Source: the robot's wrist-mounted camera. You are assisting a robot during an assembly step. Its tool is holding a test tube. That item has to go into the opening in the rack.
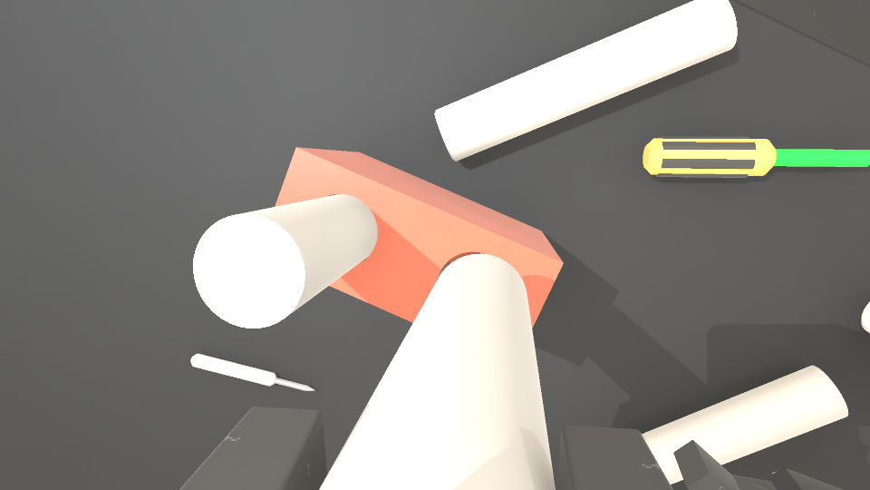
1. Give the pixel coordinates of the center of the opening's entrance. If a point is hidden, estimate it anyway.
[473, 288]
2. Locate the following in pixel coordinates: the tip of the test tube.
[480, 298]
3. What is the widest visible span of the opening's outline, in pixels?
75
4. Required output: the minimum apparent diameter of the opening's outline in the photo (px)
72
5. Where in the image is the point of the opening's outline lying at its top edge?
[473, 251]
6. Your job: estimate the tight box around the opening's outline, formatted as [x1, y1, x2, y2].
[436, 251, 510, 324]
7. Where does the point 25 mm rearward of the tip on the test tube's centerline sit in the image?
[474, 328]
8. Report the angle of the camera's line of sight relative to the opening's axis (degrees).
13.5
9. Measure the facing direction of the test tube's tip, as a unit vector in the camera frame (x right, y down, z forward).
[0.12, -0.17, 0.98]
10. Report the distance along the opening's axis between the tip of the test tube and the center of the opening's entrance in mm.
Hard to tell from nearly end-on: probably 22 to 41 mm. A side view would settle it.
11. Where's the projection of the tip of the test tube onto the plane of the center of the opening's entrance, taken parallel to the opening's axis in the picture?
[483, 270]
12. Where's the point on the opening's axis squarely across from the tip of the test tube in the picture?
[467, 321]
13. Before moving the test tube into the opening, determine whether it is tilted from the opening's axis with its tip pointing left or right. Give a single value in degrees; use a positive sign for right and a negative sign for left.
1.2
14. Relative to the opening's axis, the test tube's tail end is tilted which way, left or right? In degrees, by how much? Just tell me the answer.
1.2° left
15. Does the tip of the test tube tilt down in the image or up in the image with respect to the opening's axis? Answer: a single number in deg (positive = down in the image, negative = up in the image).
-0.7
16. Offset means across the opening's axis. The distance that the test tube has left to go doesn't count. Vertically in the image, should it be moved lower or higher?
Lower
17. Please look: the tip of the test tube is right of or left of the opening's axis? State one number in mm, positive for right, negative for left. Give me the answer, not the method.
3
